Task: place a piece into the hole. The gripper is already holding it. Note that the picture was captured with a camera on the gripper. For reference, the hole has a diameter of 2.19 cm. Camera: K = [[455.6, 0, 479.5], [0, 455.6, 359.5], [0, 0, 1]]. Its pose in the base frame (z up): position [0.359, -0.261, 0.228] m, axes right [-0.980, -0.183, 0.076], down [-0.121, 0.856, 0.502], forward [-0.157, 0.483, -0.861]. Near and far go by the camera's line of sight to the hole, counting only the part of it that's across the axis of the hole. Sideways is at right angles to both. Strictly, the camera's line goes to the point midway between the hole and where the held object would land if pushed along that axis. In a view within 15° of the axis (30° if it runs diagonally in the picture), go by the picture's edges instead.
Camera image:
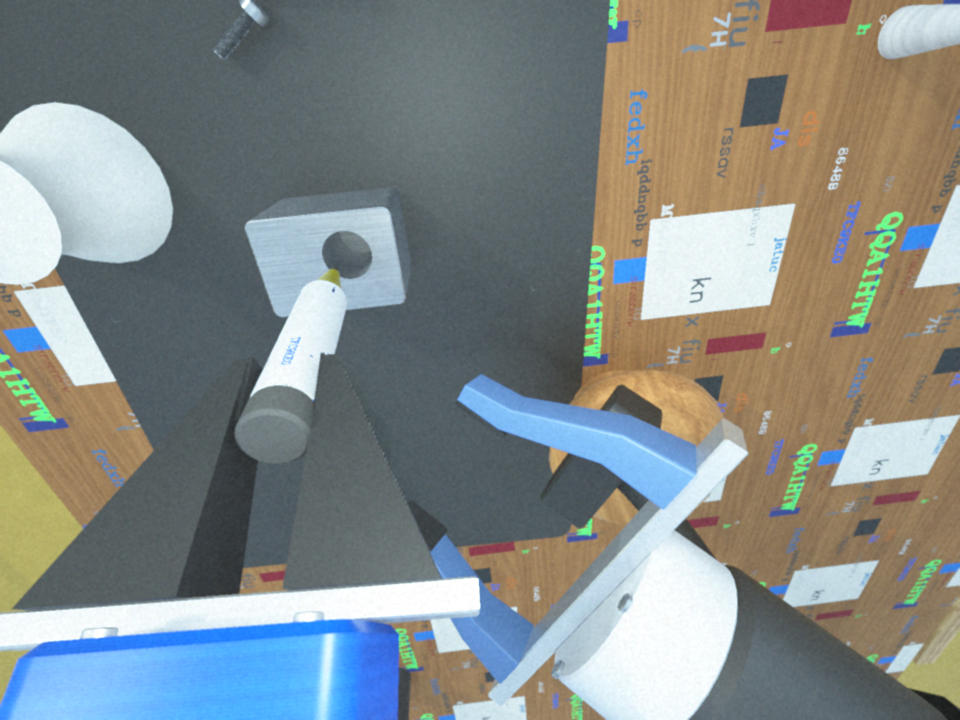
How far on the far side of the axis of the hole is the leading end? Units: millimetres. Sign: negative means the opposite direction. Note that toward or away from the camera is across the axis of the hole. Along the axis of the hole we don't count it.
3.5

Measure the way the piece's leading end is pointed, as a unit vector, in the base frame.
[0.06, -0.02, -1.00]

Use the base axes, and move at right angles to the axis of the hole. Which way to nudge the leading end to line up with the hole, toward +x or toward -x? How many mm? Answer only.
-x, 3.0 mm

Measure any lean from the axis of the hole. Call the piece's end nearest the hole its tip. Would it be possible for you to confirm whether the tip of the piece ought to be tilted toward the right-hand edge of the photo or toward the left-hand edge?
It ought to be tilted toward the right-hand edge.

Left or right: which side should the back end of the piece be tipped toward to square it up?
Left

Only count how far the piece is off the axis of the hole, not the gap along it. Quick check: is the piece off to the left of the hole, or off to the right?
It's off to the left.

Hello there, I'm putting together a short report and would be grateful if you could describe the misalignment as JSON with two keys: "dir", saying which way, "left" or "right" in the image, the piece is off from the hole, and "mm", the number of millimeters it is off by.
{"dir": "left", "mm": 1.6}

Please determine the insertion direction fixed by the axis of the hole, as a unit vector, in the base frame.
[0.00, 0.00, -1.00]

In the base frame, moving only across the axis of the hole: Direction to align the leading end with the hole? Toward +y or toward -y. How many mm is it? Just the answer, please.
-y, 2.5 mm

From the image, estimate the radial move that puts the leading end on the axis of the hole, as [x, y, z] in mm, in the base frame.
[-3.0, -2.5, 0.0]

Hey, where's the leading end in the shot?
(336,266)

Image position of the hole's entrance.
(347,255)

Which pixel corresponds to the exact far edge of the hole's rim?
(335,274)

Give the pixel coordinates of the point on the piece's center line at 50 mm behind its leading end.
(316,319)

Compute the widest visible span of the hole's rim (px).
52 px

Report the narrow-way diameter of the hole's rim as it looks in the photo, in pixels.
46 px

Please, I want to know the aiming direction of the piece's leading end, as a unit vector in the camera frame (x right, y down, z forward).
[-0.14, -0.53, 0.84]

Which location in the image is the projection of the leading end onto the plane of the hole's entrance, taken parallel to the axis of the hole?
(340,259)
